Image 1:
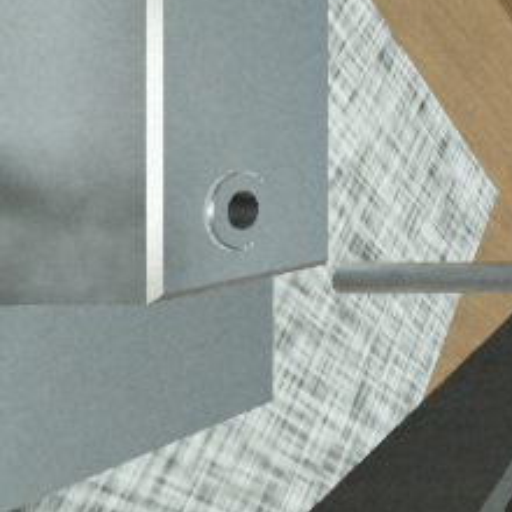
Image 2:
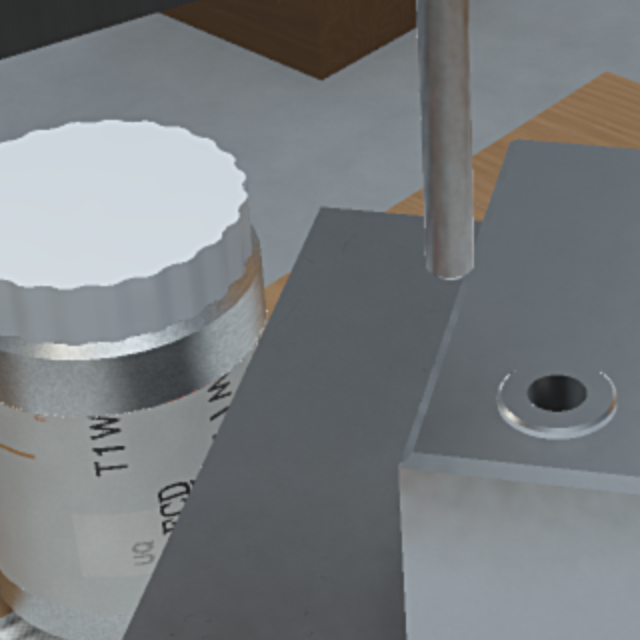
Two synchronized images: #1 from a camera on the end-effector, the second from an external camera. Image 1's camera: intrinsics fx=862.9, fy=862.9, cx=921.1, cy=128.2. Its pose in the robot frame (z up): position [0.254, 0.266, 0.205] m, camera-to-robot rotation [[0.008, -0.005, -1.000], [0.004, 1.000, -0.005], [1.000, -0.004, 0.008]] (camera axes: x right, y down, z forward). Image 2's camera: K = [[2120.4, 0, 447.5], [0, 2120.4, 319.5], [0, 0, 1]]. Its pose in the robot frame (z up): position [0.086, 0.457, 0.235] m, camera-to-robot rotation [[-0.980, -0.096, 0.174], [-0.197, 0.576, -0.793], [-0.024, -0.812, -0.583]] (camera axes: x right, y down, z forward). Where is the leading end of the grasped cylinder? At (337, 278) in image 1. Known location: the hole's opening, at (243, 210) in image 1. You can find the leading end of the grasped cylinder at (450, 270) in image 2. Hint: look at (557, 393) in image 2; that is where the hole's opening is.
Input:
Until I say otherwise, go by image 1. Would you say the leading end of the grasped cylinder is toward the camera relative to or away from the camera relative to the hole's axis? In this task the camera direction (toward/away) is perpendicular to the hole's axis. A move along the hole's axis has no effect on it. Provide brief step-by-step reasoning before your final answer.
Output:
Image 1: leading end at (337, 278), hole at (243, 210)
Image 2: leading end at (450, 270), hole at (557, 393)
Let g be the gap along the axis, d the offset away from image 1's camera, and s the offset downward in image 1
s ≈ 10.7 mm
In image 1 it looks 11.8 mm out along the axis: 0.79 g + 0.61 d - 0.02 s = 11.8
In image 2 it looks -10.6 mm across the axis (right is positive): 0.96 d - 0.27 s = -10.6
Solving: g = 21.4 mm, d = -8.0 mm
So: toward
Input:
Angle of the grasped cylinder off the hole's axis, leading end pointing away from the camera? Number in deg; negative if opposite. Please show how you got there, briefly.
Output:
If it were straight, the grasped cylinder would be seen about 57° from end-on
It's seen about 57° from end-on
Its rear end leans 57 - 57 = 0°
So: 0
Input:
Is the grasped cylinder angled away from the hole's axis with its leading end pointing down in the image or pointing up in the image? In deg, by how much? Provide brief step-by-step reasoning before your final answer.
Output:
Leading end at (337, 278)
20 mm back along its center line: (470, 277)
If it were straight, that would be at (470, 277)
The difference has a component of 0.0 px up in the image
At about 6.69 px/mm, that's 0.0 / 6.69 = 0.0 mm
Its rear end leans asin(0.0 / 20) = 0° that way
So: 0°
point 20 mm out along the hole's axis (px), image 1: (367, 209)
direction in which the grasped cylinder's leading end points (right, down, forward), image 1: [-1.00, 0.00, -0.01]
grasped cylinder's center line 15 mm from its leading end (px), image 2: (446, 139)
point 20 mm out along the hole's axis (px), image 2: (558, 237)
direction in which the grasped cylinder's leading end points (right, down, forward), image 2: [0.02, 0.81, 0.58]
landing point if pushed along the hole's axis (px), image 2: (455, 439)
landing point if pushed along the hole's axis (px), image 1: (195, 278)
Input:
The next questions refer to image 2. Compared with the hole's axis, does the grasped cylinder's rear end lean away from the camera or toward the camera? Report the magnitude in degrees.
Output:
0°
